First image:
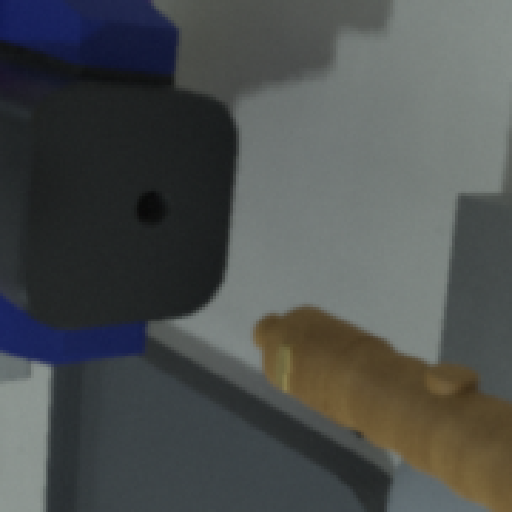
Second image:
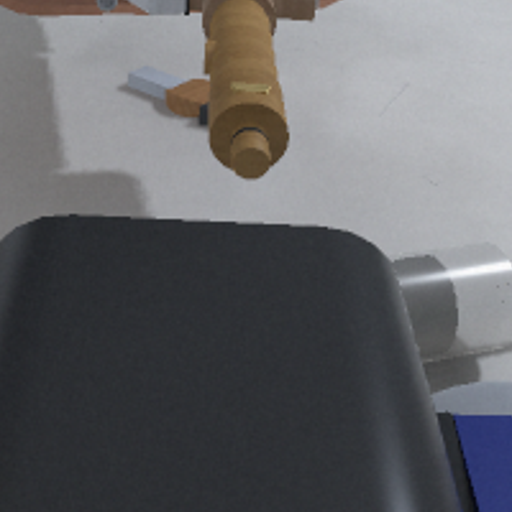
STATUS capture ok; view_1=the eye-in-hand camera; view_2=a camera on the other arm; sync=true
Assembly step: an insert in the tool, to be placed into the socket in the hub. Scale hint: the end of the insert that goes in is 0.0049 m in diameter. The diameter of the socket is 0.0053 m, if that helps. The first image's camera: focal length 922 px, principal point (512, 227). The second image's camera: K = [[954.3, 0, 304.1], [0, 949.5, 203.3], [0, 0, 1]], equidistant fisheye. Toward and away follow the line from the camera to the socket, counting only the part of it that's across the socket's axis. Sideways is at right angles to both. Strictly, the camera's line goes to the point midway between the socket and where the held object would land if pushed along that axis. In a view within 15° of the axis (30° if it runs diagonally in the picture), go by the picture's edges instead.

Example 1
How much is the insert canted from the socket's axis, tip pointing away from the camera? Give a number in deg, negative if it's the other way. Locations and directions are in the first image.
0
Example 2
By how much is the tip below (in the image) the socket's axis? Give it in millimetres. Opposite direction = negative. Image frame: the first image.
+8.0
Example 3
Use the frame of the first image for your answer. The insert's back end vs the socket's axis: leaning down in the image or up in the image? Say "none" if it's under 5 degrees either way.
none
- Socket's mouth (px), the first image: (153, 208)
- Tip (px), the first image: (269, 331)
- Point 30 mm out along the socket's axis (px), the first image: (260, 256)
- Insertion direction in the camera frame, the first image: [-0.72, -0.22, 0.65]
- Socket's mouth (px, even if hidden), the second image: (185, 380)
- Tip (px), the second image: (251, 163)
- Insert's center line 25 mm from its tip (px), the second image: (244, 80)
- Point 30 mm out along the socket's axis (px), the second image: (187, 209)
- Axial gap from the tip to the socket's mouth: 37.5 mm
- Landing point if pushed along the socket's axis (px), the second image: (269, 364)
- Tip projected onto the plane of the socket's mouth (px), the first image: (133, 257)
